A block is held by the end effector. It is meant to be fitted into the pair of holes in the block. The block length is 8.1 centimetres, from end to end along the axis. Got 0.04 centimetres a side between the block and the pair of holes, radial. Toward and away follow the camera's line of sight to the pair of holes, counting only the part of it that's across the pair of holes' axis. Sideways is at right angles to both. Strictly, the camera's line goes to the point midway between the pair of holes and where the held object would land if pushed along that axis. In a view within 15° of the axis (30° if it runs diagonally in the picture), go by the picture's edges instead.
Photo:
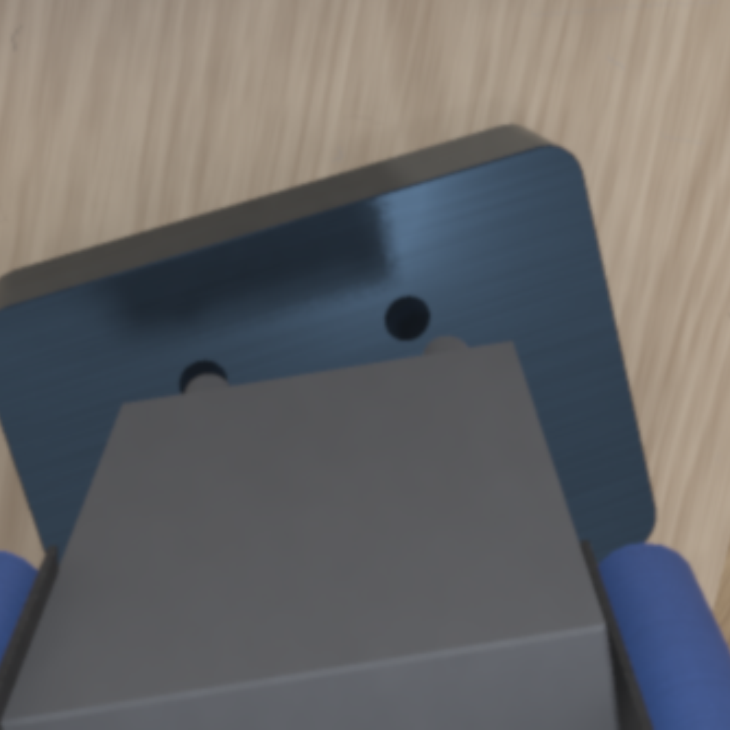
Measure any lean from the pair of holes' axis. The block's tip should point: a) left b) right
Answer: a
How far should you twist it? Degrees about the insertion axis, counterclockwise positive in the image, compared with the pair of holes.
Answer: +5
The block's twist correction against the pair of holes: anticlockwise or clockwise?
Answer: The twist correction is anticlockwise.
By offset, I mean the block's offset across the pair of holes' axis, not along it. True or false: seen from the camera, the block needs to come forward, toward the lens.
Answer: False
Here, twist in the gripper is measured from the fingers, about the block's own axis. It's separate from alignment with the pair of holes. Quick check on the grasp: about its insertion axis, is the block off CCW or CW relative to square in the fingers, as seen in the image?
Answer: CCW
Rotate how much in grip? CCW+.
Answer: -9°
